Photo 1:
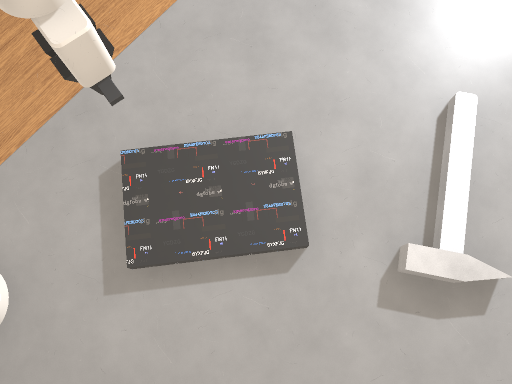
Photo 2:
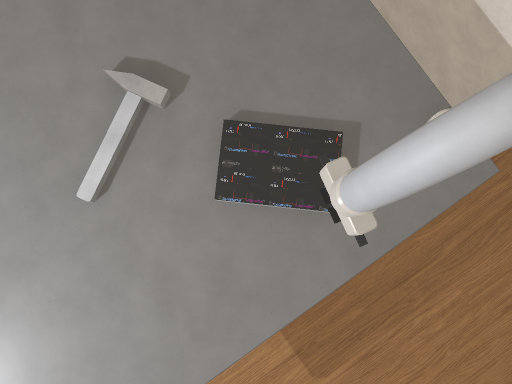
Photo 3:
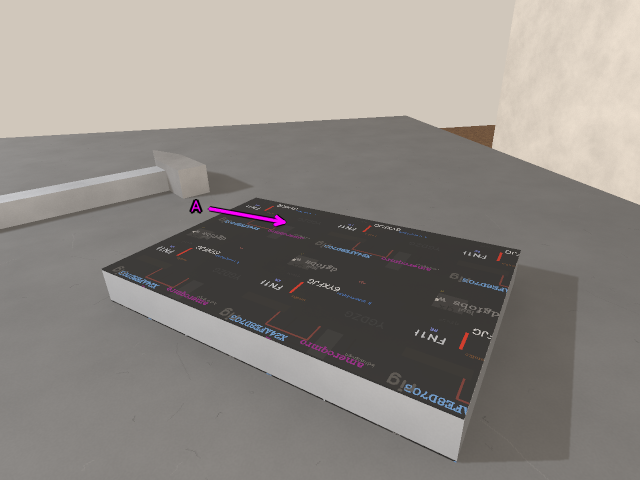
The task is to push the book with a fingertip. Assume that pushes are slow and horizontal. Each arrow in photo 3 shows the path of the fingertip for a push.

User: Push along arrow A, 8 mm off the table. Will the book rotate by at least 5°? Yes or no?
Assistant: Yes
